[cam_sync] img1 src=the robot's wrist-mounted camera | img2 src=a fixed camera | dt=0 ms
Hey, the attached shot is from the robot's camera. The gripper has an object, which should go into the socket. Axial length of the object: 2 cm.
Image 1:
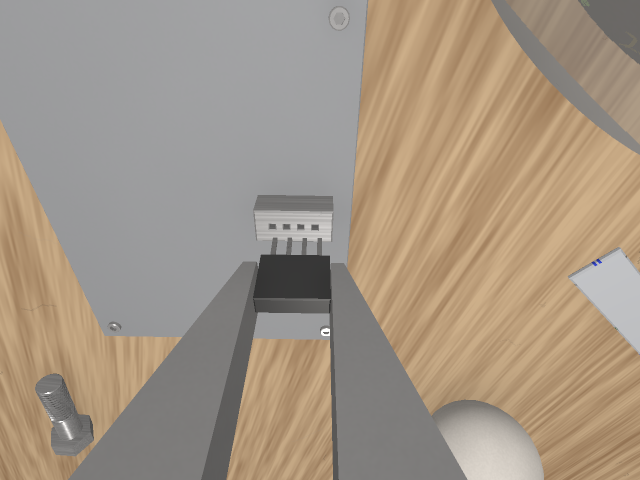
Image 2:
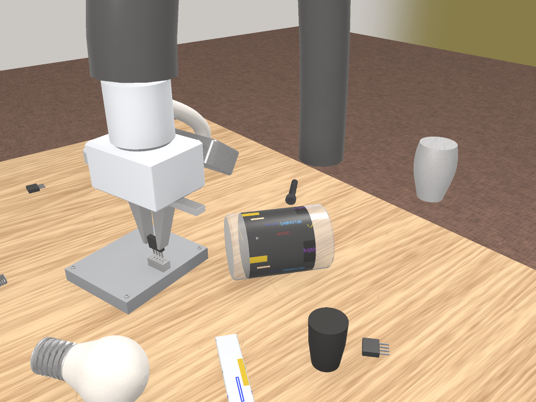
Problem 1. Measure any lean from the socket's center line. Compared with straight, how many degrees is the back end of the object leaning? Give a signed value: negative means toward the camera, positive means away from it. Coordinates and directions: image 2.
-4°

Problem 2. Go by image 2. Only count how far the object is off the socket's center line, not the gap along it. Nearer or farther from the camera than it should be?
nearer

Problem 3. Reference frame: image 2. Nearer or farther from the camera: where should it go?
farther

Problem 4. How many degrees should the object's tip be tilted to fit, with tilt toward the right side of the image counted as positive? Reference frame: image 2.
-5°
